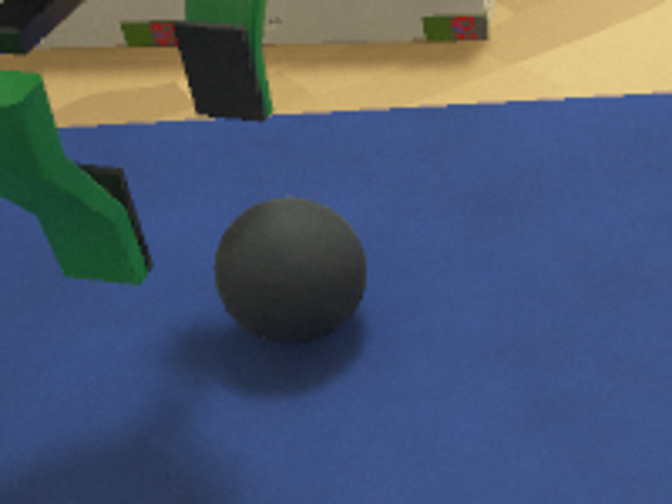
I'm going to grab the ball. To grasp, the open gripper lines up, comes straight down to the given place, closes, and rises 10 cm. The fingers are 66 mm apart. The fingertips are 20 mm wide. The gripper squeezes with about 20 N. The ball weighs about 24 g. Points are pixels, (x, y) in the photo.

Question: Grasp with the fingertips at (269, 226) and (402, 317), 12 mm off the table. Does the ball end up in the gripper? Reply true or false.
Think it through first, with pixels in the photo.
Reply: Way in: clear.
The fingers overlap it by 30 mm from their tips.
Width at the pads: 40 mm
Once gripped, the pads press on it about 20° from head-on.
Weight: about 24 g
Center of mass: (291, 271), 14 mm horizontally from the middle of where it's gripped
The pads can hold that.
Answer: true
